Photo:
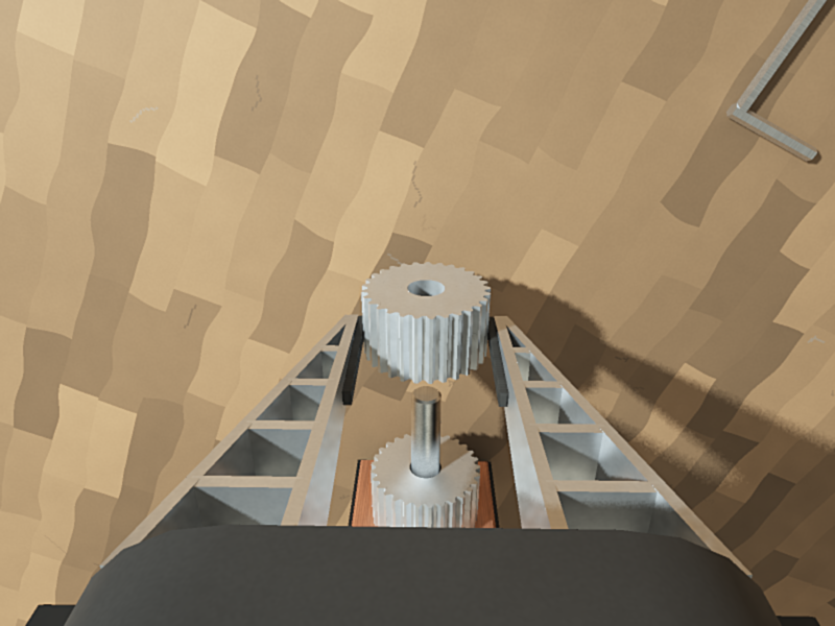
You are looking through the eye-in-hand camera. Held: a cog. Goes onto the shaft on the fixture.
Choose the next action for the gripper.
It's lined up and straight, so guide it straight on.
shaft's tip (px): [426, 393]
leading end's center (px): [425, 348]
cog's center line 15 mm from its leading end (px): [425, 302]
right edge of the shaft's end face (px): [439, 393]
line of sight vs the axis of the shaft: 54°
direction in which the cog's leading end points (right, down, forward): [0.00, 0.88, 0.48]
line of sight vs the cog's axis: 58°
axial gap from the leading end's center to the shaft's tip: 15.5 mm
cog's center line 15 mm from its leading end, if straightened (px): [425, 302]
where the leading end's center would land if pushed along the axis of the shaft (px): [424, 393]
